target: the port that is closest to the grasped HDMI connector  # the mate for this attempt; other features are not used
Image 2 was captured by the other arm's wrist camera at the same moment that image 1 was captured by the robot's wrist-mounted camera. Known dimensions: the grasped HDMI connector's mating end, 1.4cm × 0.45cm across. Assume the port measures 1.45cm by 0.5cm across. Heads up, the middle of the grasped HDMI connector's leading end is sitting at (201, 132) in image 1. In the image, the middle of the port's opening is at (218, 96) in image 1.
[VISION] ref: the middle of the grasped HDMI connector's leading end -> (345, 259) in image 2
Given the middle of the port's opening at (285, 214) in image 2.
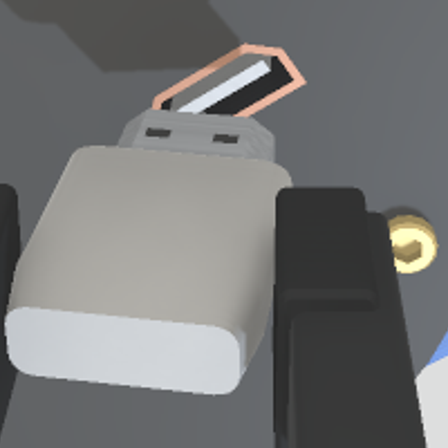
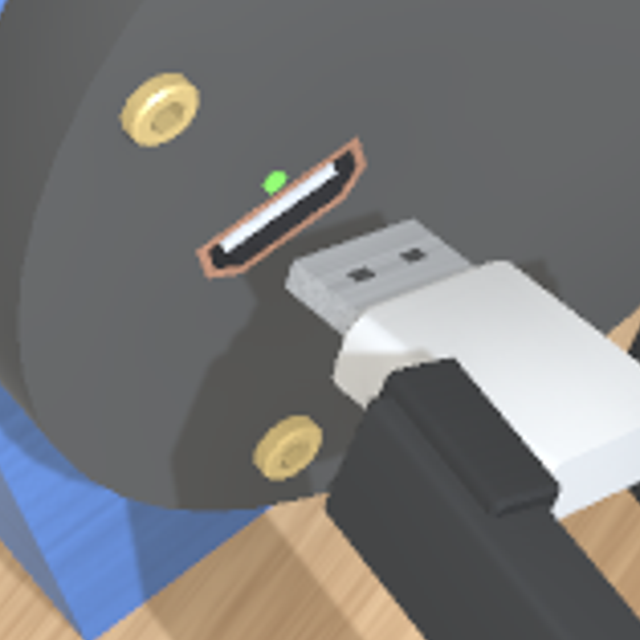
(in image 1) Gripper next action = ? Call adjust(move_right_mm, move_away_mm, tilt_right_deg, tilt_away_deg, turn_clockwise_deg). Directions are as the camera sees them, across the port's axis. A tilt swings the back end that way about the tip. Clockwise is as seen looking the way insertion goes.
adjust(1.1, -0.5, 5, -5, -35)
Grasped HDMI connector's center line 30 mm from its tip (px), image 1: (125, 341)
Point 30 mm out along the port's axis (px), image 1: (190, 266)
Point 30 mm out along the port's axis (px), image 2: (499, 443)
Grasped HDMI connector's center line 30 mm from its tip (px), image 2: (599, 461)
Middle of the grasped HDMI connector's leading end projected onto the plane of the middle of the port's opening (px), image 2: (297, 208)
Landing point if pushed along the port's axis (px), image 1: (207, 99)

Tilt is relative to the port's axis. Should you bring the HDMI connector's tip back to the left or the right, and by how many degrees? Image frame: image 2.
The right, 7.0°

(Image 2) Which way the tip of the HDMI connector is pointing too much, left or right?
It points too much to the left.
